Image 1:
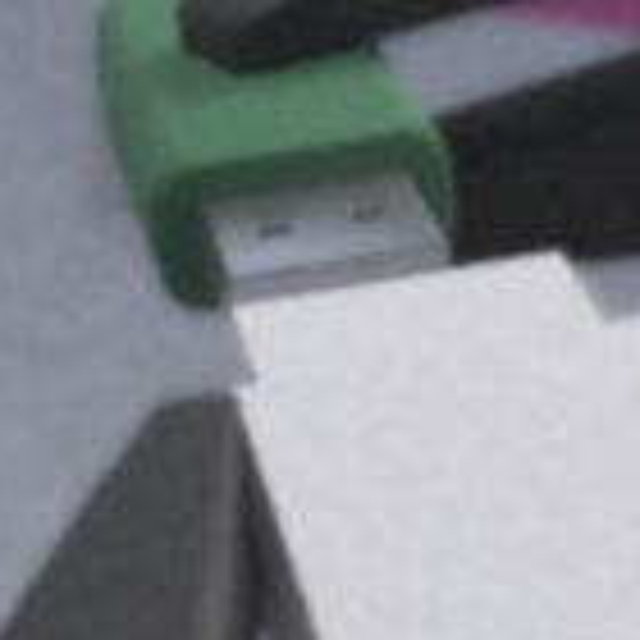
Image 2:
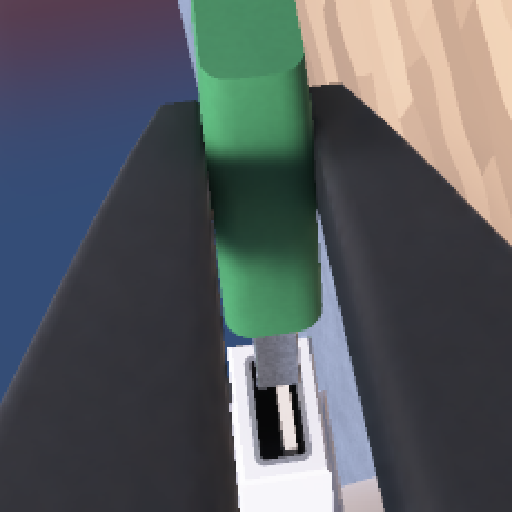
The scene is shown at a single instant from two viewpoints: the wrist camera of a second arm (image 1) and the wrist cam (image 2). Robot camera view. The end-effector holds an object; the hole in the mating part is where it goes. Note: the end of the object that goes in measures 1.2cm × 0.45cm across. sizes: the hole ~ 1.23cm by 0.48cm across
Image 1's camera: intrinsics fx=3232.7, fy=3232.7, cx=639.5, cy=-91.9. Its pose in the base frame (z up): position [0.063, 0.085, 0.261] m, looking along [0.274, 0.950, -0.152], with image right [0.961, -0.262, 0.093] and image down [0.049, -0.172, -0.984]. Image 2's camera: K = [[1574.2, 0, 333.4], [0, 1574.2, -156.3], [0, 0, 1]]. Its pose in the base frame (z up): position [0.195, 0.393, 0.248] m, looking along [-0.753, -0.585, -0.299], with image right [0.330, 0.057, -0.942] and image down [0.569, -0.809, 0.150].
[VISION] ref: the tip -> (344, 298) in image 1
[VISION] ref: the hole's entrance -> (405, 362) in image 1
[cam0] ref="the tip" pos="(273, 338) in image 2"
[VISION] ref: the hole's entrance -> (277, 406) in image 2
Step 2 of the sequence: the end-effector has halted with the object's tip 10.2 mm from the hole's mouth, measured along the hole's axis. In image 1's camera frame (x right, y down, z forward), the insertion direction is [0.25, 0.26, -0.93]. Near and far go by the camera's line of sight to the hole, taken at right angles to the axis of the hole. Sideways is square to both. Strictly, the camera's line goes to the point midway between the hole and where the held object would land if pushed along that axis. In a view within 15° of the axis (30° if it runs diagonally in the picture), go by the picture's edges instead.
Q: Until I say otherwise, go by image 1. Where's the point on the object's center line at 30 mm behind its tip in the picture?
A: (257, 122)
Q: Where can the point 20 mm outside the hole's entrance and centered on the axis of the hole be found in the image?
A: (340, 226)
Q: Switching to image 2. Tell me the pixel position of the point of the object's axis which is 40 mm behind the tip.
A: (250, 67)
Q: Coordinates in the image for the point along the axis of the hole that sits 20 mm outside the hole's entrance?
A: (267, 292)
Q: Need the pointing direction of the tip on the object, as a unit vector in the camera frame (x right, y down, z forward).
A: [0.03, 0.80, 0.60]
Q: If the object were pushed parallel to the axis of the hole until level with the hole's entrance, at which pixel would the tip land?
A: (278, 394)
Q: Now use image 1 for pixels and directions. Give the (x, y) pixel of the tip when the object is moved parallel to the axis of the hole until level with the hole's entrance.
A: (377, 371)
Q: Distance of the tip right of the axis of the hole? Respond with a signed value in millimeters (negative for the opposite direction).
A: -1.5
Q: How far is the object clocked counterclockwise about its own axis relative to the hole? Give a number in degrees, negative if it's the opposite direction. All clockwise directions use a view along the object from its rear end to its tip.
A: 0
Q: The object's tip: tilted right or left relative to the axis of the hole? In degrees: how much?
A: right, 1 deg
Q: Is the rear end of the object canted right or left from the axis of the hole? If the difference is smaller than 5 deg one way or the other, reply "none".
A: none
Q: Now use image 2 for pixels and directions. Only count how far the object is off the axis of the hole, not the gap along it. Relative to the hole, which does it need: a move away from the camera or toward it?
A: toward
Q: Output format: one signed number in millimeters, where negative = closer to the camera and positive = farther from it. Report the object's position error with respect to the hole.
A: 1.5
